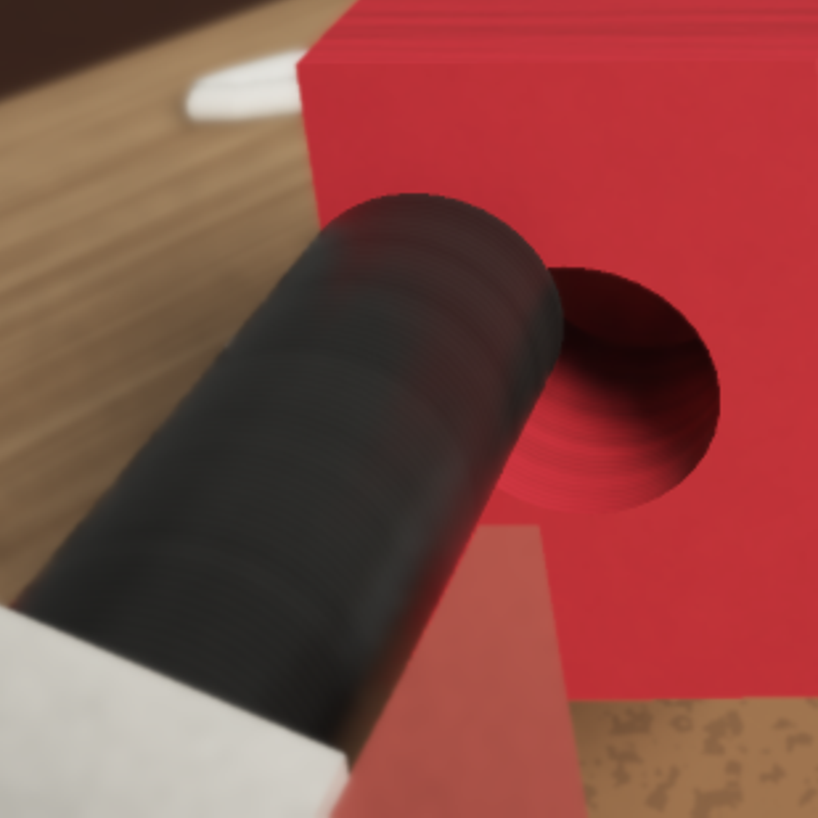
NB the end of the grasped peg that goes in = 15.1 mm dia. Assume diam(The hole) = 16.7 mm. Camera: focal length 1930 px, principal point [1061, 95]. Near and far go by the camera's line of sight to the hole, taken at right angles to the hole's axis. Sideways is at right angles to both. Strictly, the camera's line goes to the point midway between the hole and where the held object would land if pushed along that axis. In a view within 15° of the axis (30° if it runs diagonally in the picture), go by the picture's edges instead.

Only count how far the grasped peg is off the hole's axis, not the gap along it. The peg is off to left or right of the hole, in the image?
Left
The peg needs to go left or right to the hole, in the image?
Right
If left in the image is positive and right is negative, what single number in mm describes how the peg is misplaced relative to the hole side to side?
+9.5 mm
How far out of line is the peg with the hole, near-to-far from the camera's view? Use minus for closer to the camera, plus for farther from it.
-2.0 mm
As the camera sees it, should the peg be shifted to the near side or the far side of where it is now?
the far side
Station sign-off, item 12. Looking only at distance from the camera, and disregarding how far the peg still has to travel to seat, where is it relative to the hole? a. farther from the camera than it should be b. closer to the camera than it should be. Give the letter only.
b
